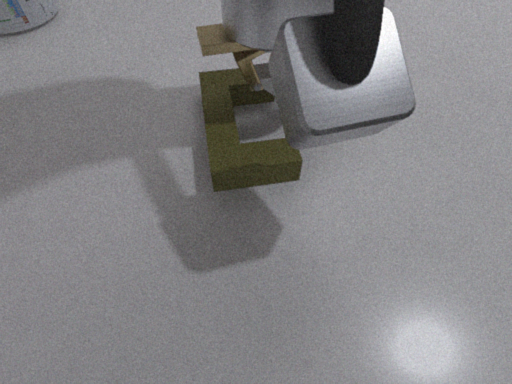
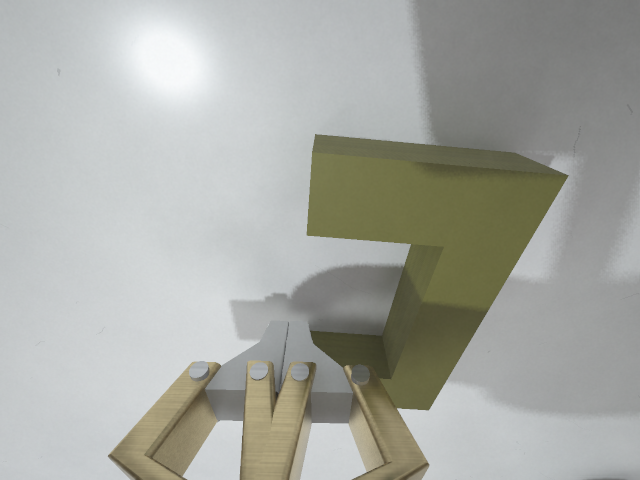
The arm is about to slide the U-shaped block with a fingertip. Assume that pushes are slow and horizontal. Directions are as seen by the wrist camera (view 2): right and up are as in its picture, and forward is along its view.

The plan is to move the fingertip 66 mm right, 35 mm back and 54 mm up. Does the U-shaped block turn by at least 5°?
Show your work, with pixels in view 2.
The push goes from [290, 337] to [604, 127].
In view 2, it goes mostly right.
The center of mass is at [401, 302]. Projected to the push's height, it's at [403, 309].
The push's line passes above the center of mass.
Pushing right, above the center of mass, turns it clockwise.
Answer: Yes.

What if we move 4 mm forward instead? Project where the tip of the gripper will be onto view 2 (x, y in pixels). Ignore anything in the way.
[291, 332]

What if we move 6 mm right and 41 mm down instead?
[309, 462]
